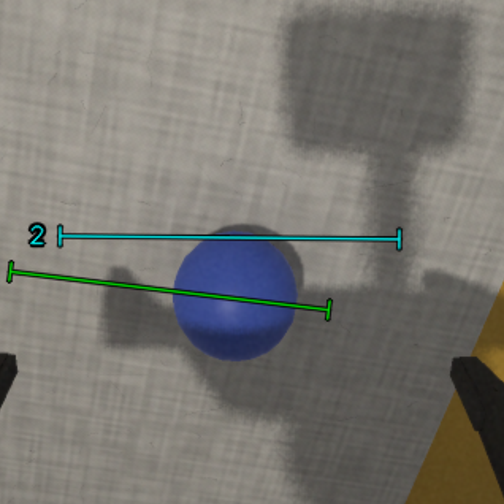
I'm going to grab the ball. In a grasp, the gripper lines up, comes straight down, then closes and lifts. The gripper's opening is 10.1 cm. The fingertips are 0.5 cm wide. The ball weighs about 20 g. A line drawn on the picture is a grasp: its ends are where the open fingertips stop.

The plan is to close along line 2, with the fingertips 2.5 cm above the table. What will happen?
The fingers miss it, and close on air.
